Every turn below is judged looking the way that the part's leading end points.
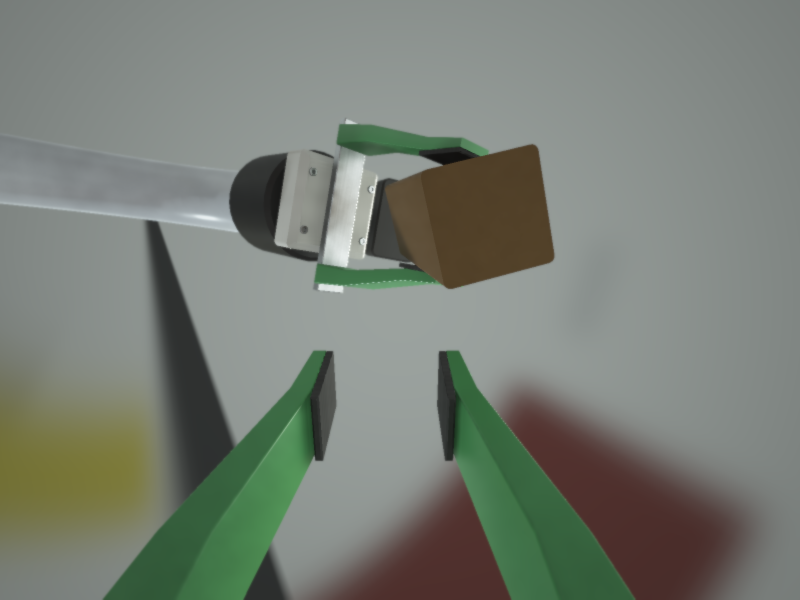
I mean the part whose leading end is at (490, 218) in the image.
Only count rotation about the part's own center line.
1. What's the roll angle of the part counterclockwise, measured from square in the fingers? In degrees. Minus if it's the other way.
-24
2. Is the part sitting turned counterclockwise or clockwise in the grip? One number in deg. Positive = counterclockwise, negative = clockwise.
-24
